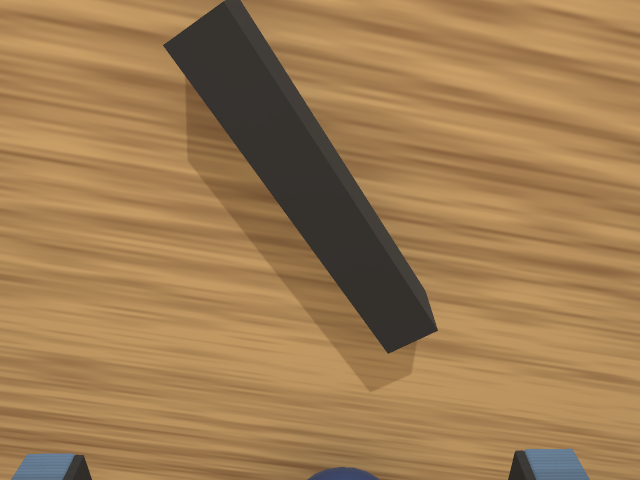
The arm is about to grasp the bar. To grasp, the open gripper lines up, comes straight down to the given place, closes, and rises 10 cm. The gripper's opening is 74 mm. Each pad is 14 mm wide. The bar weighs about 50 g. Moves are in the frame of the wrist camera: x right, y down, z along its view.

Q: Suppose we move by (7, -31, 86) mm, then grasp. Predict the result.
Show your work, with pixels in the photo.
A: Open fingertips: (222, 276) and (437, 273)
Their height above the table: 13 mm
Way in: clear.
The fingers overlap it by 10 mm from their tips.
Width at the pads: 26 mm
Once gripped, the pads press on it head-on.
Weight: about 50 g
Center of mass: (320, 192), 36 mm horizontally from the middle of where it's gripped
The pads can hold that.
Answer: It's held firmly, and lifts cleanly.
